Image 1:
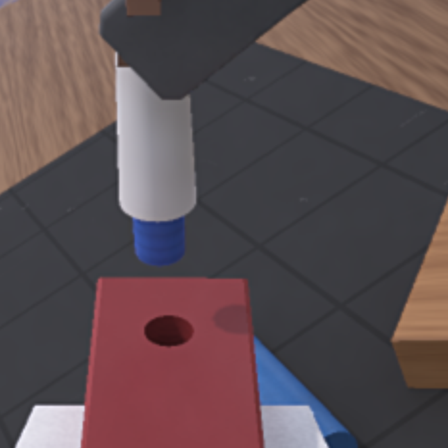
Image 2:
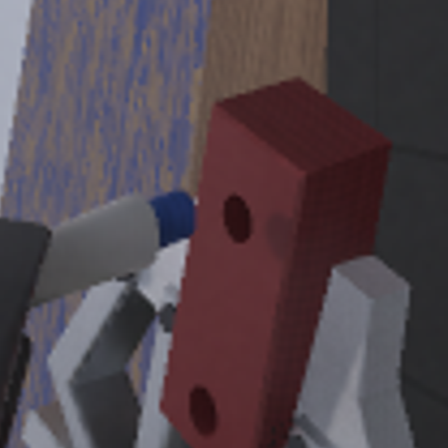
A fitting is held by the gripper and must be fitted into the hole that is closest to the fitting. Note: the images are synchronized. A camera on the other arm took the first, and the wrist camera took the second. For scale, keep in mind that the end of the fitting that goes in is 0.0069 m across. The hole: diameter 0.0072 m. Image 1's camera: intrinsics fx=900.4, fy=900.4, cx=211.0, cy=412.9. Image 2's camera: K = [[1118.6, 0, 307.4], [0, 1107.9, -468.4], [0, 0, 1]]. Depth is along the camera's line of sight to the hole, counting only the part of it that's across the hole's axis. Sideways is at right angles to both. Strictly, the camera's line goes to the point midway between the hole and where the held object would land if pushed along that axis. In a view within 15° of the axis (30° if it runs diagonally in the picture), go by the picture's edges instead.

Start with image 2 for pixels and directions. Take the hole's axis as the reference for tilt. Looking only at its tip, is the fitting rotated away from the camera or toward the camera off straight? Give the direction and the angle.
Toward the camera, 3°
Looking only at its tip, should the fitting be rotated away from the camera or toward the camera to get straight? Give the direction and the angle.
Away from the camera, 3°
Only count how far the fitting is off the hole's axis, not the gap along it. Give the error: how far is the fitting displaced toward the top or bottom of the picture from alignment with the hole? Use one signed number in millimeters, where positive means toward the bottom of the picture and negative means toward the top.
-4 mm
